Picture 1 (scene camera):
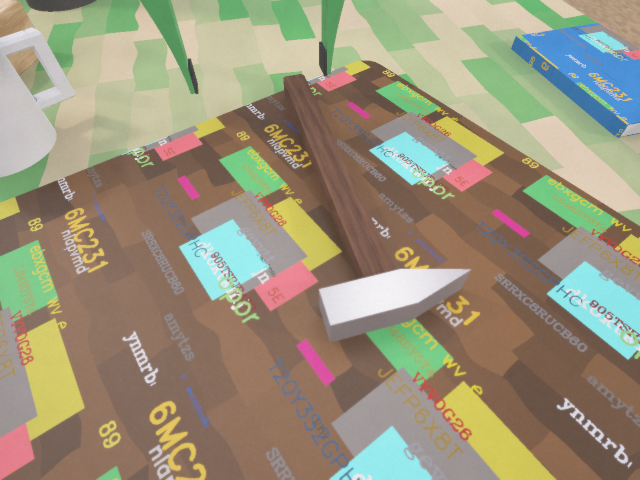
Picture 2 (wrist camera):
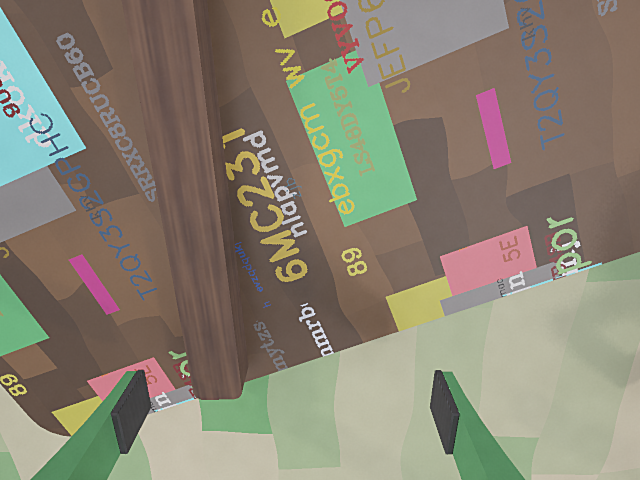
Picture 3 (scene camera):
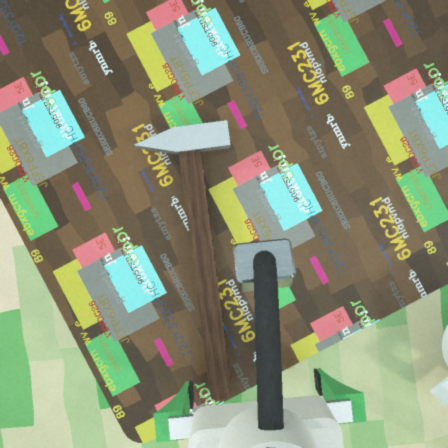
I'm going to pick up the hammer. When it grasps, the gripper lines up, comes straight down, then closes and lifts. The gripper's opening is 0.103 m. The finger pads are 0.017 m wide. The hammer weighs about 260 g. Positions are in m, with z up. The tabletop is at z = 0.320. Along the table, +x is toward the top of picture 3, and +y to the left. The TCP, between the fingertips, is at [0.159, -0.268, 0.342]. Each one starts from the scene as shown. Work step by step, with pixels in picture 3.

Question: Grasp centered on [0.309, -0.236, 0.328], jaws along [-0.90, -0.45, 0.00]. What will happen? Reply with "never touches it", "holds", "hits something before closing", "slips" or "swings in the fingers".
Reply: Open fingertips: [190, 156] and [242, 261]
Their height above the table: 0.008 m
Way in: a finger hits the hammer at [197, 147].
Answer: hits something before closing

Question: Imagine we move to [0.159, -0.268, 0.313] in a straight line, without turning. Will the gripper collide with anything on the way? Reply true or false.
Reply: Path of the gripper's tip: [253, 384] to [252, 375]
Height above the table: 0.022 m to -0.007 m
After 0.024 m, a finger hits the table at [193, 373].
Answer: true

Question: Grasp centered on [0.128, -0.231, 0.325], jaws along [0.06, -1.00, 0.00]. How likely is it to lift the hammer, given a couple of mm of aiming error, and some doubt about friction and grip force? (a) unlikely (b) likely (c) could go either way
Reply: Open fingertips: [152, 417] and [269, 410]
Their height above the table: 0.005 m
Way in: clear.
Between the pads: nothing. They close 0.007 m to the side of it.
Answer: a

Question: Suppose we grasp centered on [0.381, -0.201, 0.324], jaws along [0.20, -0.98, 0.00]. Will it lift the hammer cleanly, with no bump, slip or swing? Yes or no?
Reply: Open fingertips: [119, 138] and [233, 115]
Their height above the table: 0.004 m
Way in: clear.
The fingers overlap it by 0.017 m from their tips.
They meet a corner or a slope.
That's too steep for friction to hold.
Answer: No
